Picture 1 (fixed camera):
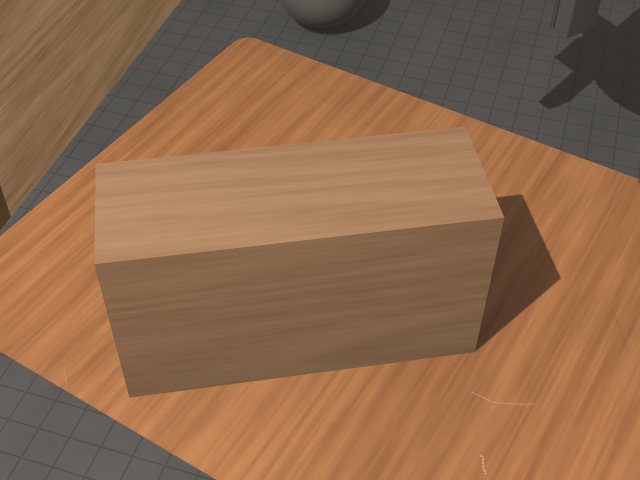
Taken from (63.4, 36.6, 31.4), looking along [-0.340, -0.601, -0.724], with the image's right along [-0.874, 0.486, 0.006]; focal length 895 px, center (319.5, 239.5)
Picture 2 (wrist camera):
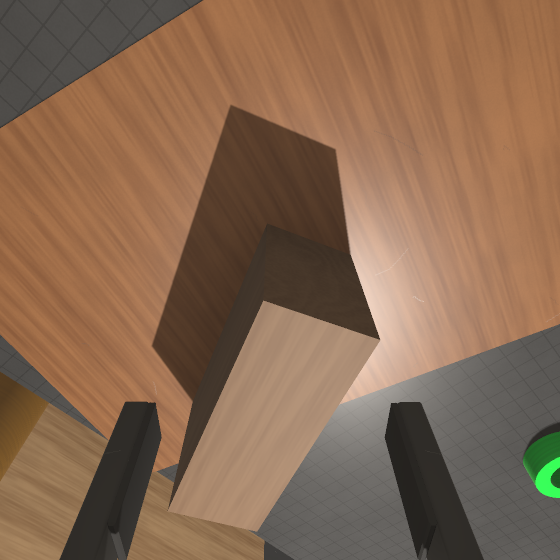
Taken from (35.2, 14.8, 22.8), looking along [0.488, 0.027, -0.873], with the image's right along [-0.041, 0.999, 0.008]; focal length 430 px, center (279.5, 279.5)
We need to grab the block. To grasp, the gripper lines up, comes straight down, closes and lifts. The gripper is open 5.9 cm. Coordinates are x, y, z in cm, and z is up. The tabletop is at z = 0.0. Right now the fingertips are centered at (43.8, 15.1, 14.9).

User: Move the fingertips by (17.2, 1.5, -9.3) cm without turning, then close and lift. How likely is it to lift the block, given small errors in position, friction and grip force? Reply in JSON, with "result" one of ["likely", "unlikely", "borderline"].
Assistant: {"result": "unlikely"}

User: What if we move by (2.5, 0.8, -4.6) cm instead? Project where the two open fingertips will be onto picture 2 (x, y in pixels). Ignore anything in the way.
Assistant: (215, 374) and (370, 375)

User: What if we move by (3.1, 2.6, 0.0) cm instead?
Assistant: (256, 495) and (456, 495)

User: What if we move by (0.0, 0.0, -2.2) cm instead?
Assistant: (176, 364) and (371, 364)

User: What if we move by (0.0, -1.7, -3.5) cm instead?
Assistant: (132, 335) and (312, 336)
